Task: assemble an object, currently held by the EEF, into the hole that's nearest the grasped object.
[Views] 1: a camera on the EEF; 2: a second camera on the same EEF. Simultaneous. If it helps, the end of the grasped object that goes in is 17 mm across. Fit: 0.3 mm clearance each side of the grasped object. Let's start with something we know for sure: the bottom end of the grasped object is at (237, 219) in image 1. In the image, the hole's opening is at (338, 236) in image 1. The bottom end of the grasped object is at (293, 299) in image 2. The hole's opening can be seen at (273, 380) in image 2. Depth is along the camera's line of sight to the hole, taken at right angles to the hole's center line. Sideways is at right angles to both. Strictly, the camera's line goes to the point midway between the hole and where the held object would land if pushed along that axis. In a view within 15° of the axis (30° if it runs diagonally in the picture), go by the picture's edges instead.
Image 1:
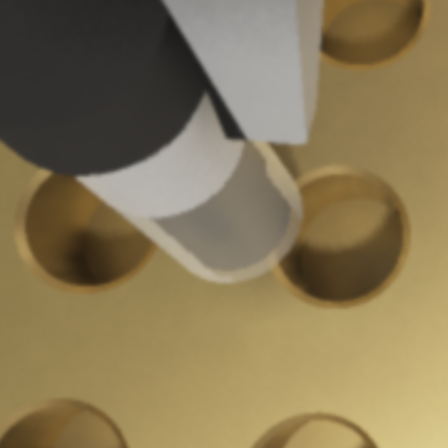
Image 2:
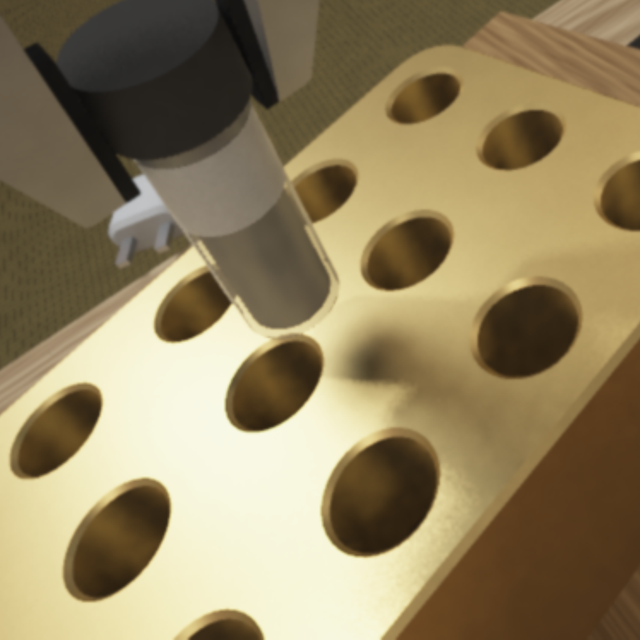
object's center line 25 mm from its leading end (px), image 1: (173, 150)
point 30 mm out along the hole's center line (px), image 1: (306, 207)
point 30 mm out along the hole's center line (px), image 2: (172, 279)
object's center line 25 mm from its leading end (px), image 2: (237, 205)
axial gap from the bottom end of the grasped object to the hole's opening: 10.7 mm
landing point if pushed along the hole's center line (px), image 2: (323, 333)
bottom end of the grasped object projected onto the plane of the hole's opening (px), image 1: (252, 228)
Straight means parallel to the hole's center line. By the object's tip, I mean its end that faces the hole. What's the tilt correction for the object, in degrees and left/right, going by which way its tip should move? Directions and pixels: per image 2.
6.0° right
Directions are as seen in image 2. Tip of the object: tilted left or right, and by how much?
Left by 6.0°
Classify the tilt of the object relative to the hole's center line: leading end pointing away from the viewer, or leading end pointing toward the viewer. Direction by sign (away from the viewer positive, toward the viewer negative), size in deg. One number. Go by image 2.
9.6
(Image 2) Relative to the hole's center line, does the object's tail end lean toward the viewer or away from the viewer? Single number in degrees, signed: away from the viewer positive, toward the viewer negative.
-9.6
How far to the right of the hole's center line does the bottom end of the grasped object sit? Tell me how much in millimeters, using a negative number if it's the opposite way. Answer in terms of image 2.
11.5
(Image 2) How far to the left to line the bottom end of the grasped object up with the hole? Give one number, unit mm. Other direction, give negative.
11.5
